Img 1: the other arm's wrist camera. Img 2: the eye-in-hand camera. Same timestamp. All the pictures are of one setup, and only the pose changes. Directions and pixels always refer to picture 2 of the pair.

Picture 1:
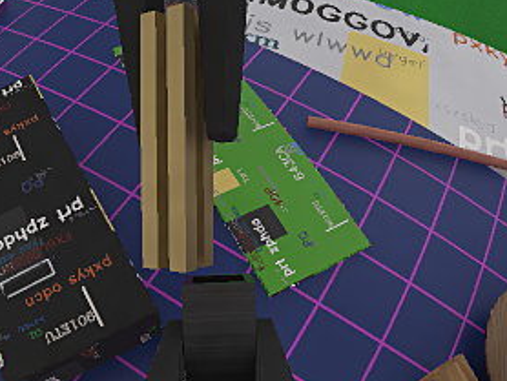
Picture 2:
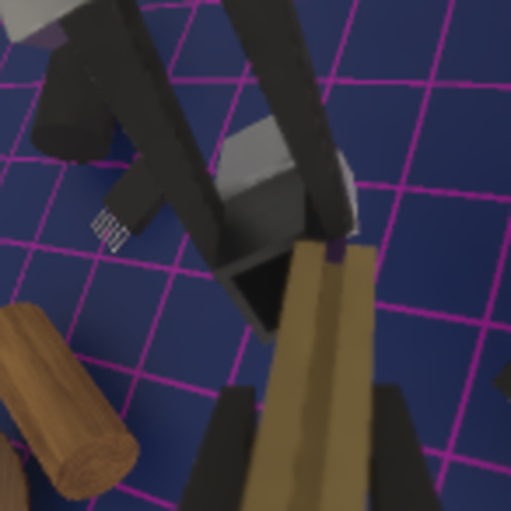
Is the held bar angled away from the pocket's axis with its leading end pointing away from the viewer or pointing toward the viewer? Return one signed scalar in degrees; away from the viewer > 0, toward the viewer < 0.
3
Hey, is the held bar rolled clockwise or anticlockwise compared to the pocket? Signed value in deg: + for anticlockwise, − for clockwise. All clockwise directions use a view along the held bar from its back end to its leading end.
-30
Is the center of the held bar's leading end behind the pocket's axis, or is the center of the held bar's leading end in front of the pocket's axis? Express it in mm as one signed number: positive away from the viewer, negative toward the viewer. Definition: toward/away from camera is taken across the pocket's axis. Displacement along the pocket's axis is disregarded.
-4
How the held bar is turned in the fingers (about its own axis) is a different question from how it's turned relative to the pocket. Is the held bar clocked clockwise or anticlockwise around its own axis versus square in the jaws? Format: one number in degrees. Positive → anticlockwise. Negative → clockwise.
-4
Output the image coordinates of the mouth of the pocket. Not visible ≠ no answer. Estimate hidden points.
(282,290)

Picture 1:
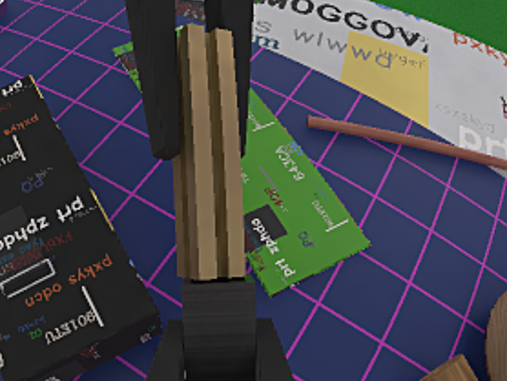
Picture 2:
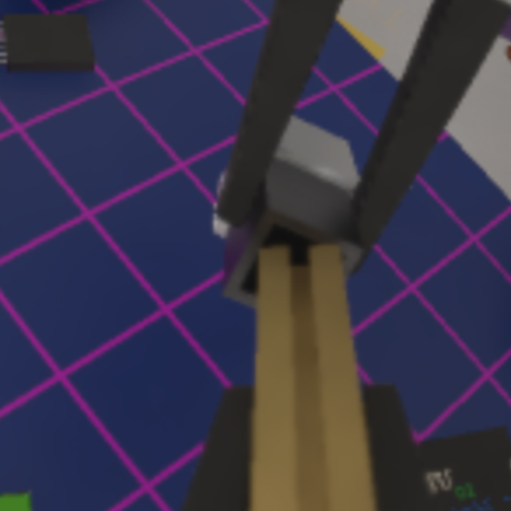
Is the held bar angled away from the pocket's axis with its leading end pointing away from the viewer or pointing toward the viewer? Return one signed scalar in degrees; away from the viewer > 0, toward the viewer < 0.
-2
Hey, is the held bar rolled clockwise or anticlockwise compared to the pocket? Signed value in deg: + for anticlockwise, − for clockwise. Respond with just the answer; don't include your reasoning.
29
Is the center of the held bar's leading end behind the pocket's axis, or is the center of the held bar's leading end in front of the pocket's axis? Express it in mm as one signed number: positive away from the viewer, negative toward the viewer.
1
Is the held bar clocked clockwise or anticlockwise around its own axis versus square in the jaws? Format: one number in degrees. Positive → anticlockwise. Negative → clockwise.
0
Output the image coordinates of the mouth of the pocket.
(292,272)

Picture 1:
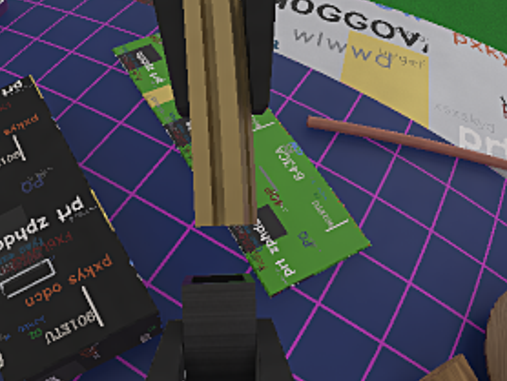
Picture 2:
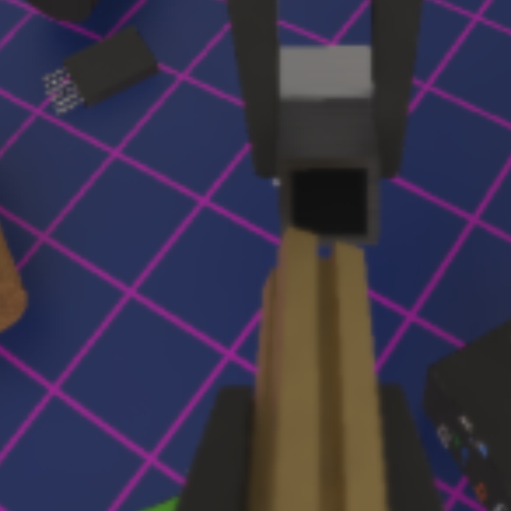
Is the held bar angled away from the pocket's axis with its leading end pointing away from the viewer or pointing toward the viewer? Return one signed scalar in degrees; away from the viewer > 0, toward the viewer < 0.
0
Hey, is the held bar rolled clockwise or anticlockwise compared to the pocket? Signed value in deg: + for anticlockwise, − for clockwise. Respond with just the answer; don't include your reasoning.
-21
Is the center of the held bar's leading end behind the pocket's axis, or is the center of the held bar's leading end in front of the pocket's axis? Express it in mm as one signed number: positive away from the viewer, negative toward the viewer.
4
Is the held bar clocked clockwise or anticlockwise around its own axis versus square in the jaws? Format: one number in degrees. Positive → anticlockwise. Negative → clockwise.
-21
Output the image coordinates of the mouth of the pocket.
(329,202)
